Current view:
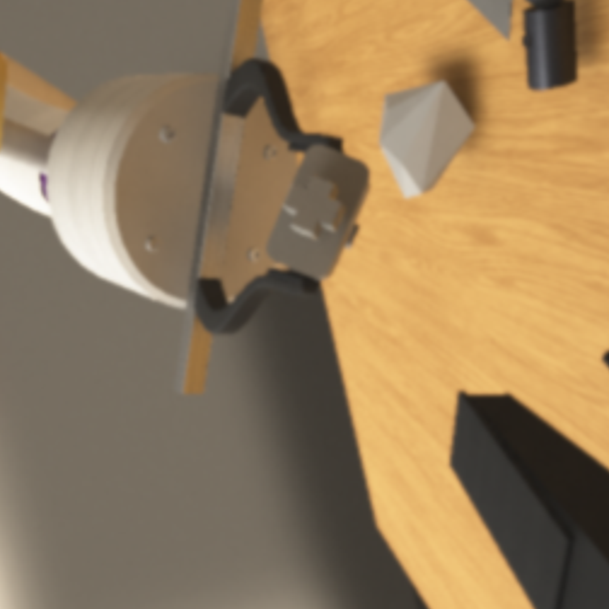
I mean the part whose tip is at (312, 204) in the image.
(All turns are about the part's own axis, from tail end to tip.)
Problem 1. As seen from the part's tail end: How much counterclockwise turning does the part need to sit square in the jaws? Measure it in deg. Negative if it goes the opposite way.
-13.2
